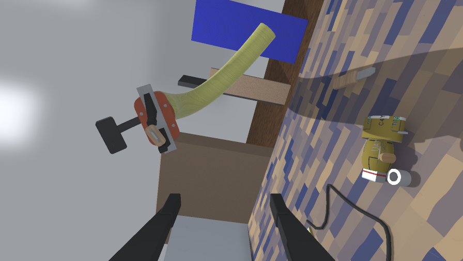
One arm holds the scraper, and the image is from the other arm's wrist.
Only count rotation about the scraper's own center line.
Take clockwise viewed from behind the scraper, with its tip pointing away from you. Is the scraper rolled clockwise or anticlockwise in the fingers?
clockwise
